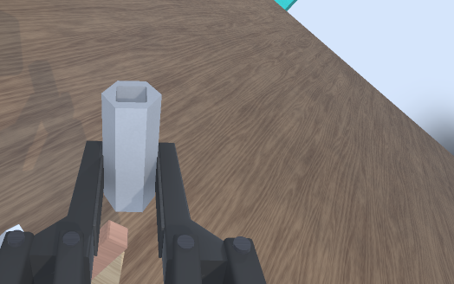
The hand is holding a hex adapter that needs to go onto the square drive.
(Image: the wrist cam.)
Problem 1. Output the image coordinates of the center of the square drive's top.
(118, 233)
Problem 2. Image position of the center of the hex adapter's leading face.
(129, 195)
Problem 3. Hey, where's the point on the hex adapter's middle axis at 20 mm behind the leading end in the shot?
(130, 154)
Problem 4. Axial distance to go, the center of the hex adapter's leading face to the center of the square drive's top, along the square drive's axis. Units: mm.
15.7 mm
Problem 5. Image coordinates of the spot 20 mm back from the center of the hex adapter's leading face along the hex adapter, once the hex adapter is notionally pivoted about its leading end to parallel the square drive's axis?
(160, 164)
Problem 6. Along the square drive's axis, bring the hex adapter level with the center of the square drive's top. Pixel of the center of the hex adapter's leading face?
(107, 217)
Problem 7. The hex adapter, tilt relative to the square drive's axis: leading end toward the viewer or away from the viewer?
Away
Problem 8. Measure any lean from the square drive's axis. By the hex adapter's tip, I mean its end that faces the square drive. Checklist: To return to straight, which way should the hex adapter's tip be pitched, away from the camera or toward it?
The tip should be pitched 17° toward the camera.
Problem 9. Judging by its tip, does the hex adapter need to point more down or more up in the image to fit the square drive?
up
